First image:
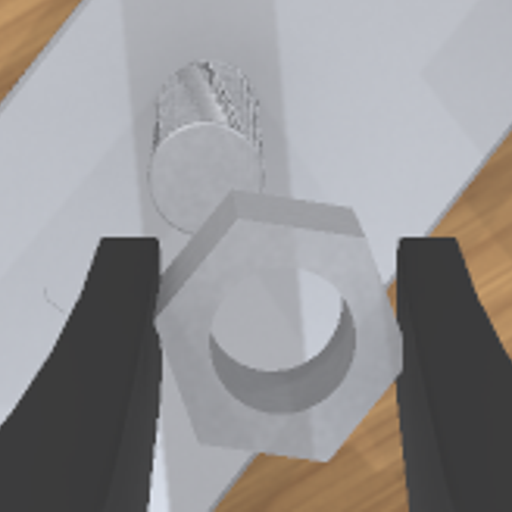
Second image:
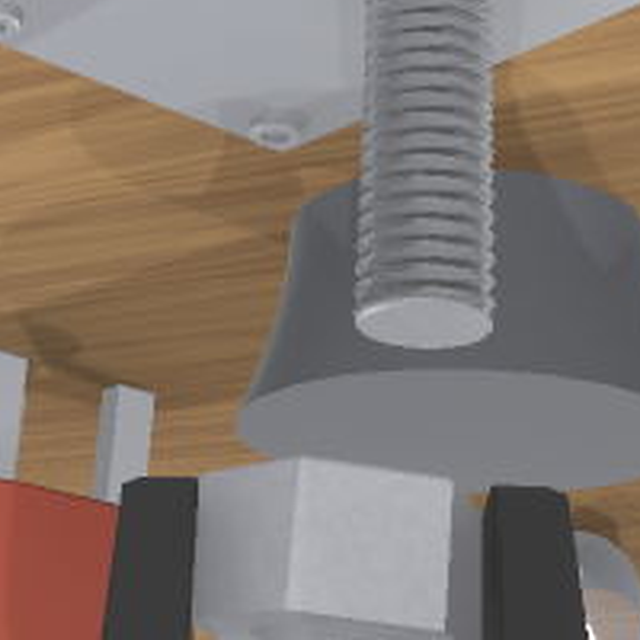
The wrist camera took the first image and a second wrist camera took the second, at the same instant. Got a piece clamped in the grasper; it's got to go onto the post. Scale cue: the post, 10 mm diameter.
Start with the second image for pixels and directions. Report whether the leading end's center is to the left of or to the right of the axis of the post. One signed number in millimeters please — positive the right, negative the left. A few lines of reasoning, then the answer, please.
Leading end at (345, 493), post at (423, 328)
Gap along the axis ≈ 12.7 mm
Pushed straight on, it lands at (353, 294)
Its miss has a component of 70.6 px to the left
Scale that way ≈ 14.79 px/mm
Offset = 70.6 / 14.79 = 4.8 mm
So: -4.8
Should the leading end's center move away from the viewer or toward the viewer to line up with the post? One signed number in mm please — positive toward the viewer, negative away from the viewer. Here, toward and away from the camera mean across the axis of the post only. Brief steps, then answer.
The second image: leading end at (345, 493), post at (423, 328)
The first image: leading end at (273, 302), post at (205, 179)
Let g be the gap along the axis, d the offset away from the second image's camera, and s the offset to the right in the second image
s ≈ -4.8 mm
In the second image it looks 10.1 mm out along the axis: 0.95 g + 0.3 d + 0.01 s = 10.1
In the first image it looks 8.8 mm out along the axis: 0.24 g - 0.96 d + 0.11 s = 8.8
Solving: g = 12.7 mm, d = -6.5 mm
So: -6.5
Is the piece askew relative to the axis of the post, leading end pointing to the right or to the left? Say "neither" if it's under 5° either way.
neither
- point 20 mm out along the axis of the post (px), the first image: (203, 250)
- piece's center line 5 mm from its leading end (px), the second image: (338, 578)
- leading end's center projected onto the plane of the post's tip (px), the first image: (269, 253)
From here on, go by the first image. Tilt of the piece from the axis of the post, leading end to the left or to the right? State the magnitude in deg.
3° left
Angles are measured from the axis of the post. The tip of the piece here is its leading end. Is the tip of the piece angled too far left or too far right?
Too far left
